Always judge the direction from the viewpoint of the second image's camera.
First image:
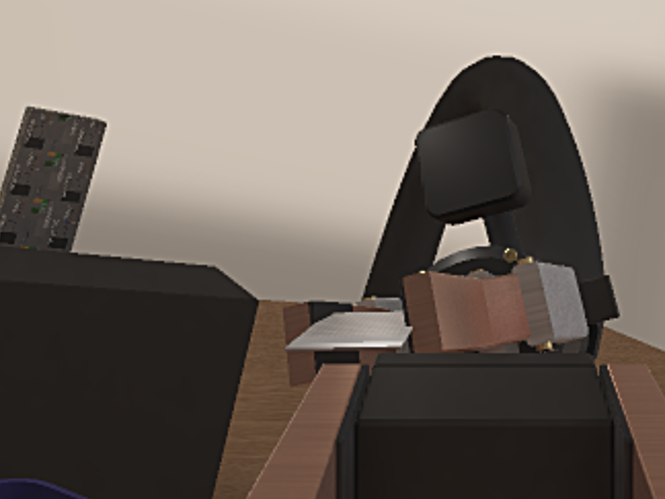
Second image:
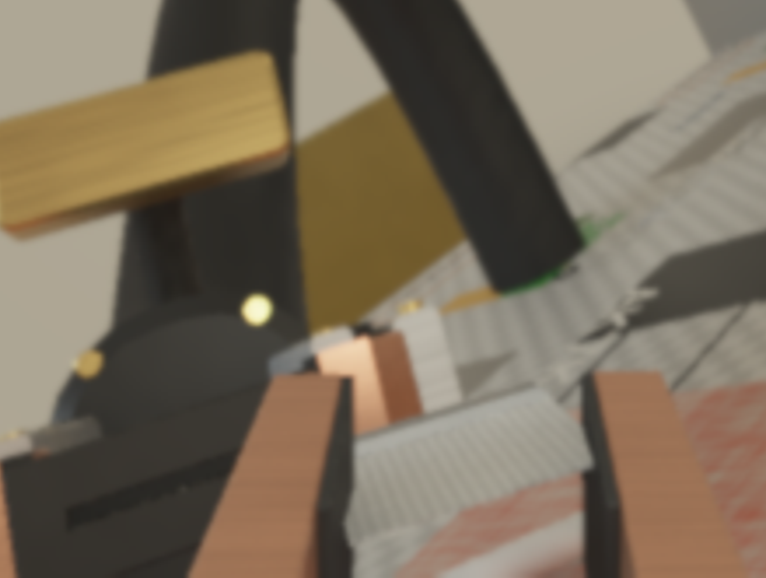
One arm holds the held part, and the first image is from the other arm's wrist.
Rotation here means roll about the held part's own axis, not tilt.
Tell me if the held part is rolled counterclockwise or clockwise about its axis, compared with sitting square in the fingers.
counterclockwise
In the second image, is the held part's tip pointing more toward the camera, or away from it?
away
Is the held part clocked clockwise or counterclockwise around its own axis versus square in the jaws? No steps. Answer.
counterclockwise
